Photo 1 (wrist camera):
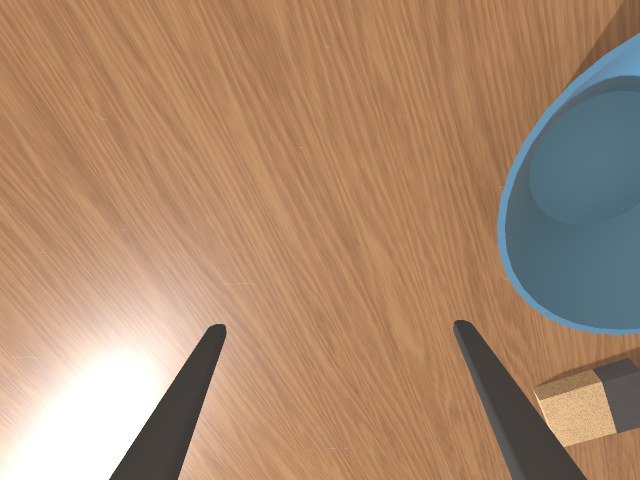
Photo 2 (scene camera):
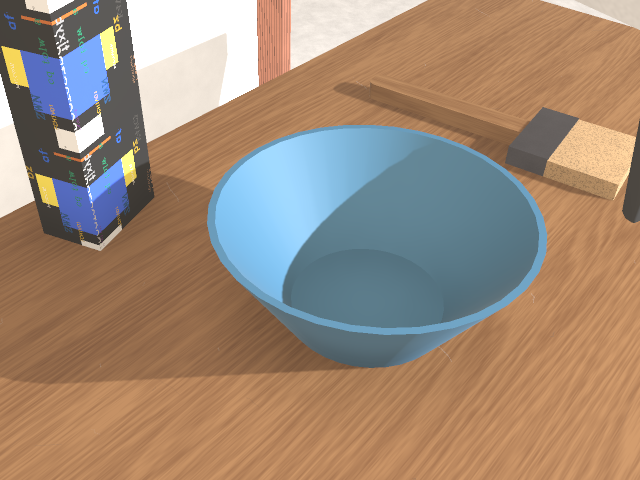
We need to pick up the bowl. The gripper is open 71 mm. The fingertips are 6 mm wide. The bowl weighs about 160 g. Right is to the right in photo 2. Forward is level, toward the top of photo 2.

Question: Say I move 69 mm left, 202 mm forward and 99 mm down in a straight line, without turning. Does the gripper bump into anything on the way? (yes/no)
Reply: yes
